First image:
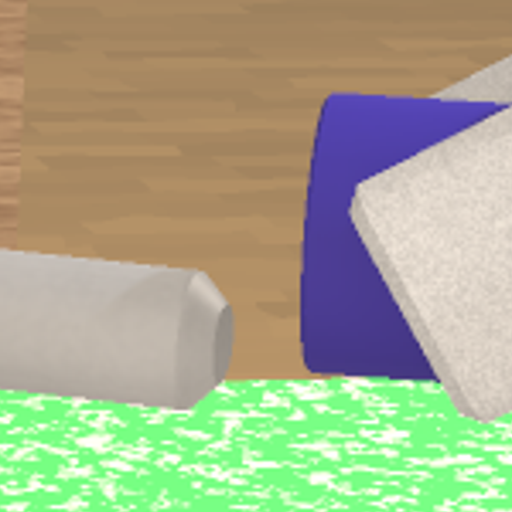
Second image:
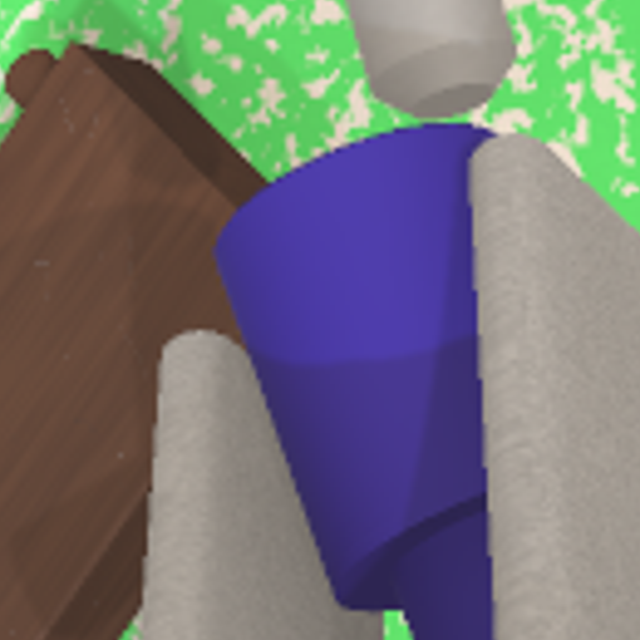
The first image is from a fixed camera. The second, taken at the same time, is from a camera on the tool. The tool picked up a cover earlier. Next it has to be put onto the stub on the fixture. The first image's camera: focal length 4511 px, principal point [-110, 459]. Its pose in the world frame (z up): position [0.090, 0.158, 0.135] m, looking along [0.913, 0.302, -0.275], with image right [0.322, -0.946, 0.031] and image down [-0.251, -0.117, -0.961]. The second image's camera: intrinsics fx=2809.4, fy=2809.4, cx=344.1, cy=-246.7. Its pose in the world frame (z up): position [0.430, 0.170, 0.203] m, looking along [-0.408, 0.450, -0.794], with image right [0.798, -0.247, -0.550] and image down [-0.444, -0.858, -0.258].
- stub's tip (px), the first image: [223, 344]
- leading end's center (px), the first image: [318, 232]
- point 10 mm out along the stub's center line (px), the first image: [378, 361]
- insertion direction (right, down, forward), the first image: [-0.95, -0.12, 0.30]
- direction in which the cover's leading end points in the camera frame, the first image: [-0.98, -0.08, 0.19]
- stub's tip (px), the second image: [453, 101]
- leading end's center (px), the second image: [362, 201]
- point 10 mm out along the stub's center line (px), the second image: [499, 262]
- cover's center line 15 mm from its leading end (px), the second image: [458, 450]
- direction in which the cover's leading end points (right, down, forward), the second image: [-0.34, -0.80, 0.50]
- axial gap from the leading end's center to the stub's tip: 6.3 mm
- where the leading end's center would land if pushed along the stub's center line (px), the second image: [334, 97]
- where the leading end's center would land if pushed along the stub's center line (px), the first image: [218, 222]
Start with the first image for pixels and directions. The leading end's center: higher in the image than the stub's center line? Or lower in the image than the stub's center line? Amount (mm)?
higher, 7.6 mm
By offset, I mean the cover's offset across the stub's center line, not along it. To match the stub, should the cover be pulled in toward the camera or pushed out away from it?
Pushed out
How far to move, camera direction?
4.8 mm away from the camera.
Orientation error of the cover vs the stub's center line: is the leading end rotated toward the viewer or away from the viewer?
toward
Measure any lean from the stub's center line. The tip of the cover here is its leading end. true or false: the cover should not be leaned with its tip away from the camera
false
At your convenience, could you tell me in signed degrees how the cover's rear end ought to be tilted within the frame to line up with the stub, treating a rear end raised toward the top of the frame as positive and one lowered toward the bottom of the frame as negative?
-2°
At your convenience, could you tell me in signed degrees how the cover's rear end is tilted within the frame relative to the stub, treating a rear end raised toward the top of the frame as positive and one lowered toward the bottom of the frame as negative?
+2°
